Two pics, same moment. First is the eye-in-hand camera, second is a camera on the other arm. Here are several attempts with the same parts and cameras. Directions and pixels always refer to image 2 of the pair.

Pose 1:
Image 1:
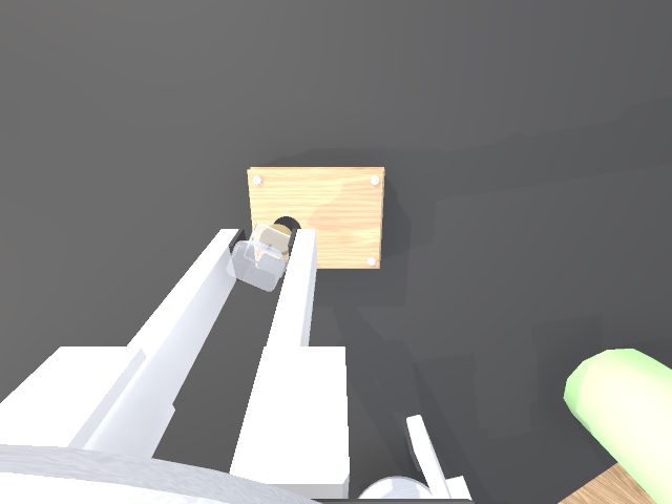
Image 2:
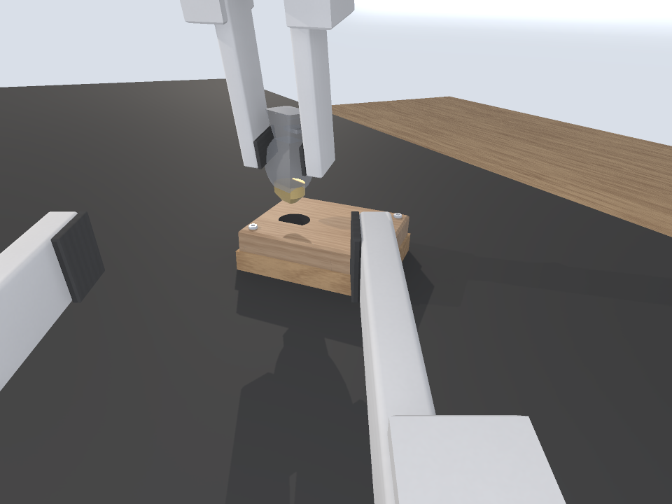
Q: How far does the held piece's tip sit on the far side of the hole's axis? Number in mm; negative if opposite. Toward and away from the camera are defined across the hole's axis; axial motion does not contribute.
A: -0.3

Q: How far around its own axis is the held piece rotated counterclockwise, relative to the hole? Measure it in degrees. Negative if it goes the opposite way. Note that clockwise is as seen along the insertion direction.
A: -26

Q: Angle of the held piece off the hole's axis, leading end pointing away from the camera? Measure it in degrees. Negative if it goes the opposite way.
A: 0

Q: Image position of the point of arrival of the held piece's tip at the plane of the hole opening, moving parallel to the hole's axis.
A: x=289, y=220

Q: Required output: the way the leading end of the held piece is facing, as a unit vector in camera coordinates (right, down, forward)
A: [-0.03, 0.89, 0.46]

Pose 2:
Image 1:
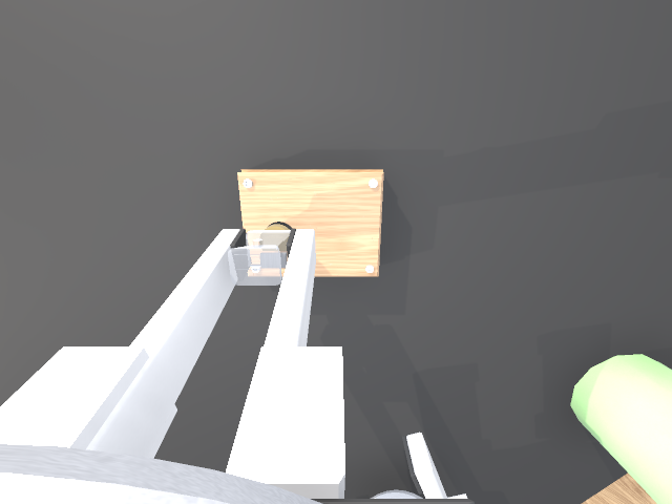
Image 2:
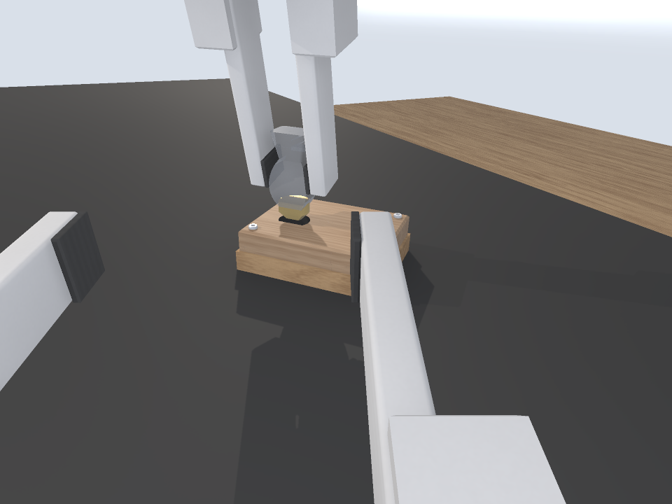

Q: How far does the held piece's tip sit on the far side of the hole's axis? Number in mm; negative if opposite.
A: 0.0

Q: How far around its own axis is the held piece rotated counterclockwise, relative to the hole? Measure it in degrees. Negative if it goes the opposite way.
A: 0

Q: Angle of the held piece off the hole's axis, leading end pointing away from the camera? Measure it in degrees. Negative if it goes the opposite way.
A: 0

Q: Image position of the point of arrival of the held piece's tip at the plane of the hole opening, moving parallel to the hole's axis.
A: x=294, y=219

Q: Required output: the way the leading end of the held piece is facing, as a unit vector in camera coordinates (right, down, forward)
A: [-0.03, 0.89, 0.46]

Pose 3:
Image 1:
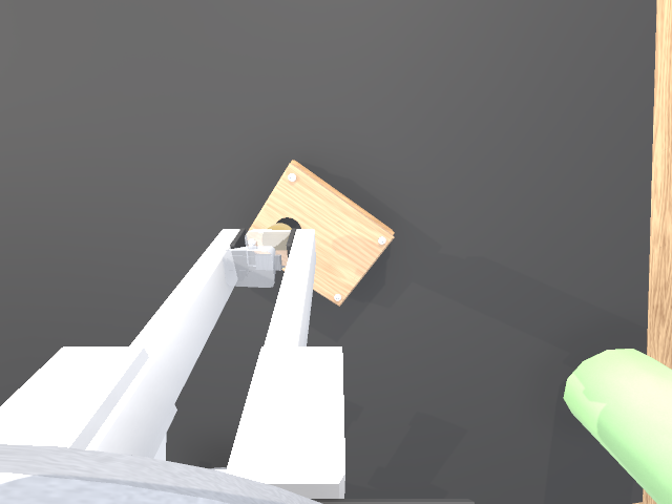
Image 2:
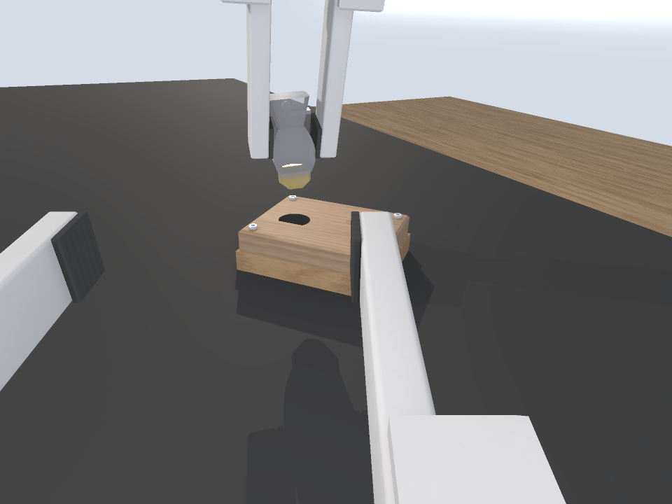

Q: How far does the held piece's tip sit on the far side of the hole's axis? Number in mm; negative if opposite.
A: +1.6

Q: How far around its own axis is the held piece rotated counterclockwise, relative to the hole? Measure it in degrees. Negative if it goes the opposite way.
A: +35

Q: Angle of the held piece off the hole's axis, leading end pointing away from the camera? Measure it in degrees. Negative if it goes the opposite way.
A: +2

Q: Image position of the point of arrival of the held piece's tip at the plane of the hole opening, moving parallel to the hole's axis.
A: x=295, y=218

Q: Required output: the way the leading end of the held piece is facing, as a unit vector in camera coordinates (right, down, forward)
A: [0.04, 0.87, 0.50]

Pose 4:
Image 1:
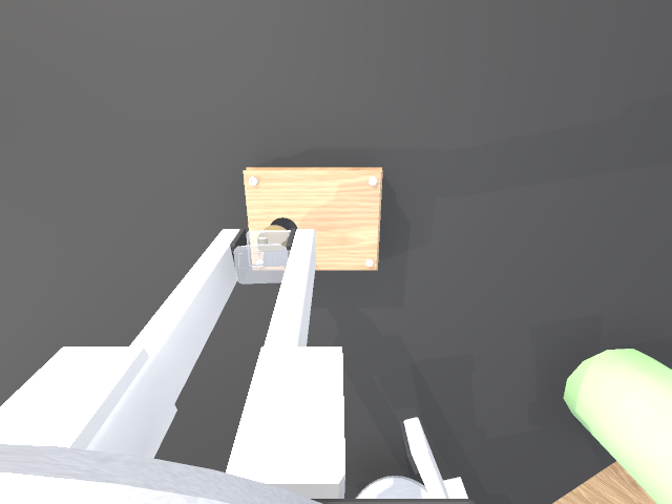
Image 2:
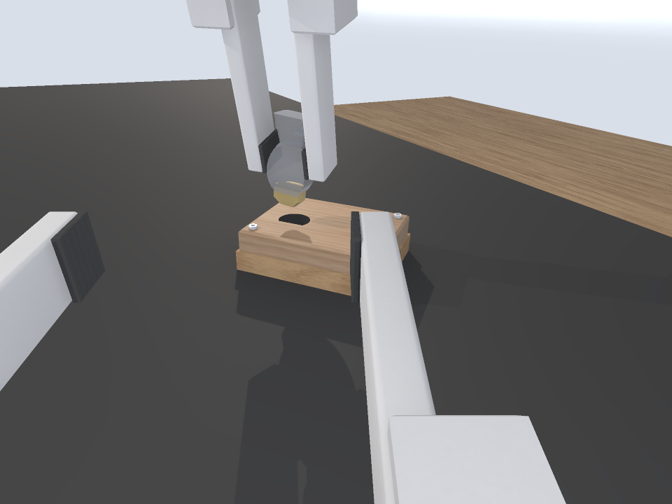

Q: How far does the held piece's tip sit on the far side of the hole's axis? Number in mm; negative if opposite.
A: -0.2

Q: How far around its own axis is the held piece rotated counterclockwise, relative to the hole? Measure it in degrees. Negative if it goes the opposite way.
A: 0

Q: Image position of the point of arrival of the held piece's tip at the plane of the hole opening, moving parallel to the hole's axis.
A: x=288, y=219

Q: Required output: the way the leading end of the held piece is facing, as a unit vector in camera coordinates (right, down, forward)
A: [-0.14, 0.88, 0.45]
